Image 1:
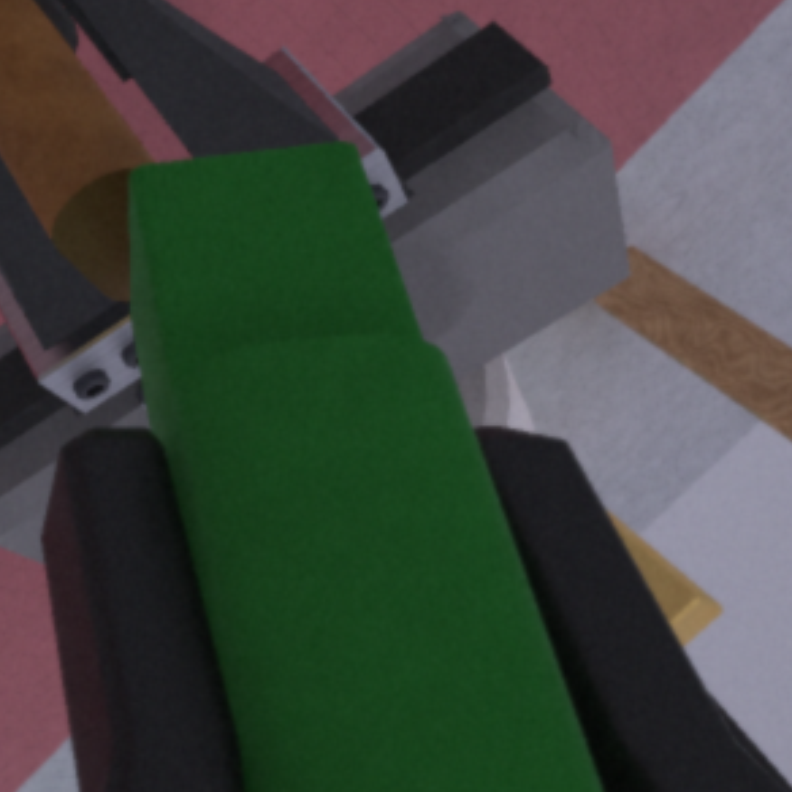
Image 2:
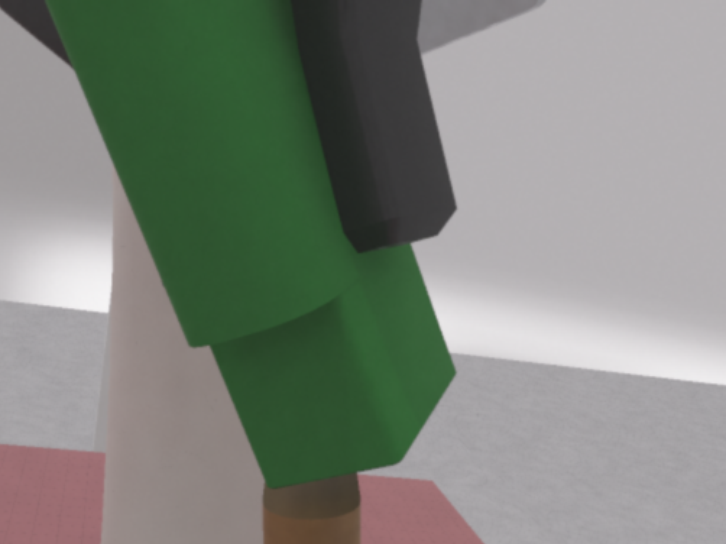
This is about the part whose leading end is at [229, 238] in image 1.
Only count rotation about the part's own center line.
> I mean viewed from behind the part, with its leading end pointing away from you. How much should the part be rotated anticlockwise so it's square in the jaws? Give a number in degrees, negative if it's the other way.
-12
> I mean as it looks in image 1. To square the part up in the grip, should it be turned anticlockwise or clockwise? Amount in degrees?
12° clockwise
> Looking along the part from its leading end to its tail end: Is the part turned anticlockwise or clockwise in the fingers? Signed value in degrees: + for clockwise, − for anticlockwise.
12
